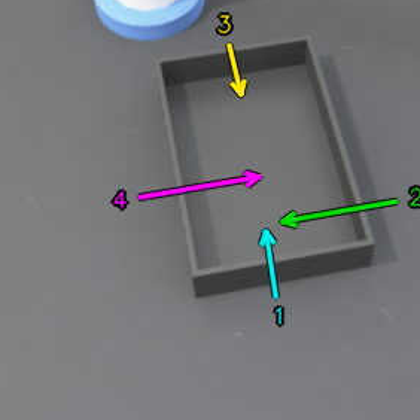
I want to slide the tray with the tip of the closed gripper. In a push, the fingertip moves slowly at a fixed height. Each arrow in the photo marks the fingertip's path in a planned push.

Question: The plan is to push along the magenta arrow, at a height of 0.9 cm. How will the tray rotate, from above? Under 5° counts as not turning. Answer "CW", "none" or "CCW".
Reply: CCW

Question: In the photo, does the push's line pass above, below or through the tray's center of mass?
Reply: Below it

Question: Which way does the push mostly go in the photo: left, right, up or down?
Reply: right
